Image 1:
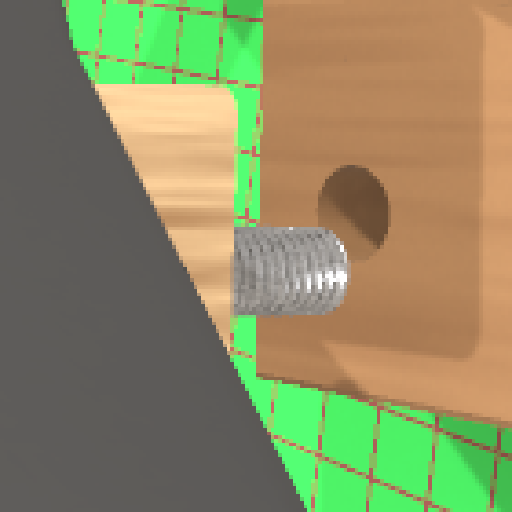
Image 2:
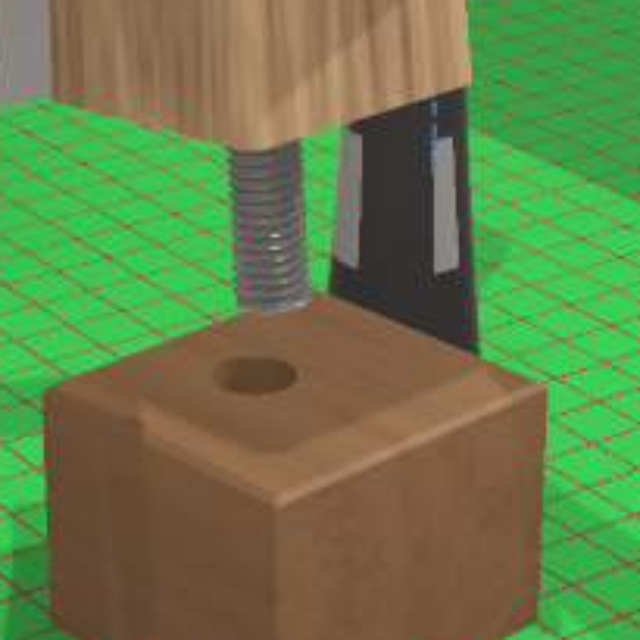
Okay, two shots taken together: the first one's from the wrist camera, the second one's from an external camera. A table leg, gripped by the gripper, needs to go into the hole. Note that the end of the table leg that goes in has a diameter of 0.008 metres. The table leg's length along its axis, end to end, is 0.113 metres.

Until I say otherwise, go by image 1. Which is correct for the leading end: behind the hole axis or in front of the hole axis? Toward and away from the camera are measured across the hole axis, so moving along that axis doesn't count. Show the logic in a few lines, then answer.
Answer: Image 1: leading end at (322, 270), hole at (352, 213)
Image 2: leading end at (272, 302), hole at (253, 375)
Let g be the gap along the axis, d the offset away from image 1's camera, and s the offset downward in image 1
s ≈ 5.3 mm
In image 1 it looks 2.9 mm out along the axis: 0.68 g + 0.73 d - 0.02 s = 2.9
In image 2 it looks 2.1 mm across the axis (right is positive): -0.74 d - 0.67 s = 2.1
Solving: g = 12.6 mm, d = -7.6 mm
Answer: in front

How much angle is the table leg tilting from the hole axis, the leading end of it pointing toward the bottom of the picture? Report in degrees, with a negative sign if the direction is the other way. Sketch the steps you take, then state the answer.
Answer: Leading end at (322, 270)
10 mm back along its center line: (234, 270)
If it were straight, that would be at (241, 273)
The difference has a component of 2.1 px toward the top of the picture
At about 11.6 px/mm, that's 2.1 / 11.6 = 0.2 mm
Its back end leans asin(0.2 / 10) = 1° that way, so its leading end points toward the bottom of the picture
Answer: 1

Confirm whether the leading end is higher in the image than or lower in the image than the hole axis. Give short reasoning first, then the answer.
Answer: Leading end at (322, 270), hole at (352, 213)
Gap along the axis ≈ 12.5 mm
Pushed straight in, it lands at (414, 267)
Its miss has a component of 54.9 px toward the bottom of the picture
Scale that way ≈ 10.45 px/mm
Offset = 54.9 / 10.45 = 5.3 mm
Answer: lower
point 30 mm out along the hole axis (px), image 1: (117, 214)
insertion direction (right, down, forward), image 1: [0.81, 0.07, 0.58]
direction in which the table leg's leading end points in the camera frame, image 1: [0.86, 0.08, 0.51]
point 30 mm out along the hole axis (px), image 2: (251, 112)
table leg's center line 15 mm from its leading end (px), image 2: (265, 162)
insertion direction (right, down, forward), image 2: [0.00, 0.91, 0.42]
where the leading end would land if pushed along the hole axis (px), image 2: (273, 411)

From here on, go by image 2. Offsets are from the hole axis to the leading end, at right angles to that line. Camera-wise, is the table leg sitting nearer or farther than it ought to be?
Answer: nearer
